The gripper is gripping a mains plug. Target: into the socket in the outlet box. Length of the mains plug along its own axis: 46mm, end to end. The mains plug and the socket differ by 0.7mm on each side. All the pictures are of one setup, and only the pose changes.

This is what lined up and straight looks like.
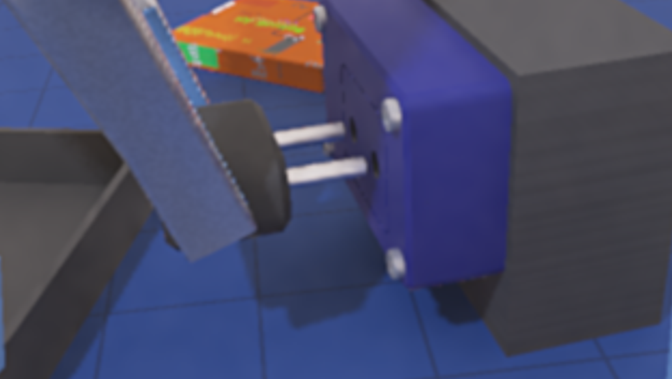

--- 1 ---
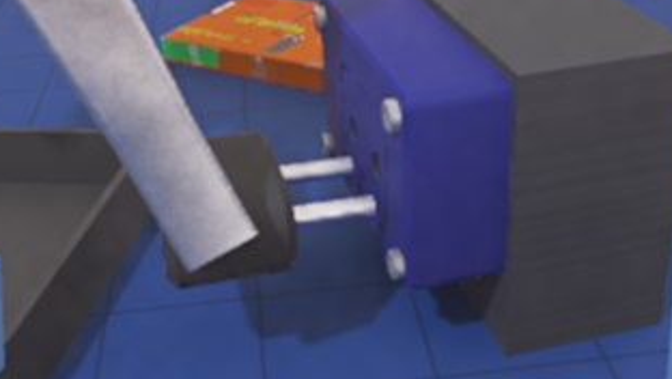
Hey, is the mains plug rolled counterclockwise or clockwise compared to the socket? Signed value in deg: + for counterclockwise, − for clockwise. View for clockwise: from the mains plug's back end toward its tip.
0
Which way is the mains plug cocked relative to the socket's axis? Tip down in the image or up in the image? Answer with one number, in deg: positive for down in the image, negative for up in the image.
1
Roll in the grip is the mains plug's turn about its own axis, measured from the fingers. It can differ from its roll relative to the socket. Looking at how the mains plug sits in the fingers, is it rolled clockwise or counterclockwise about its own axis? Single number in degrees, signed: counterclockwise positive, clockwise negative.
-16
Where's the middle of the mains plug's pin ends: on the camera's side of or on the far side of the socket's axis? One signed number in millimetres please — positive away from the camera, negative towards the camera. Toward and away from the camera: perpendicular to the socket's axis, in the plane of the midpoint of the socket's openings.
-5.7
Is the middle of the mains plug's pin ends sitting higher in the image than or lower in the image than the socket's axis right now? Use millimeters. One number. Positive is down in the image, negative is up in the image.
8.6
